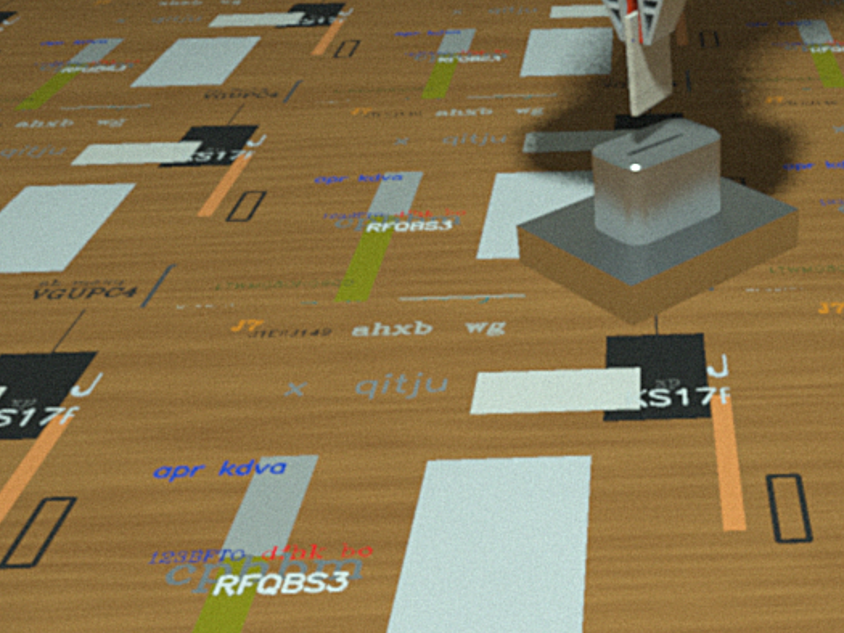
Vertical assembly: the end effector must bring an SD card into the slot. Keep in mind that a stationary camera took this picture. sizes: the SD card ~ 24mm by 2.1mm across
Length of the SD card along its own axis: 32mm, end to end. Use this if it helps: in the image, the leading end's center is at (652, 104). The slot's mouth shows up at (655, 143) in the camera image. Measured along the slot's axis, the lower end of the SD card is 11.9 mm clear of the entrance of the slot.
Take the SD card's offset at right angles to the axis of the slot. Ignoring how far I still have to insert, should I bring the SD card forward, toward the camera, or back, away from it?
I should bring it forward.

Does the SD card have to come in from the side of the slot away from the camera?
Yes

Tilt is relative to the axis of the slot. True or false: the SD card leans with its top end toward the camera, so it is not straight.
False

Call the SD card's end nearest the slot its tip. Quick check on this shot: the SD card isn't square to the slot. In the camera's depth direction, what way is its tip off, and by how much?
Toward the camera, 2°

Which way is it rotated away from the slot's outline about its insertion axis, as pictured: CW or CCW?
CCW

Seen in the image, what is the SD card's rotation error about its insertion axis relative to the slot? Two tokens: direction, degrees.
anticlockwise 19

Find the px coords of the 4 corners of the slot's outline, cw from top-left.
(625, 152), (680, 132), (685, 134), (630, 154)

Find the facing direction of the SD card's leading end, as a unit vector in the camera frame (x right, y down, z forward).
[0.05, 0.89, 0.45]

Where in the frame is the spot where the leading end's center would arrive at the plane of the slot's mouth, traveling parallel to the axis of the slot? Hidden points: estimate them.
(653, 138)
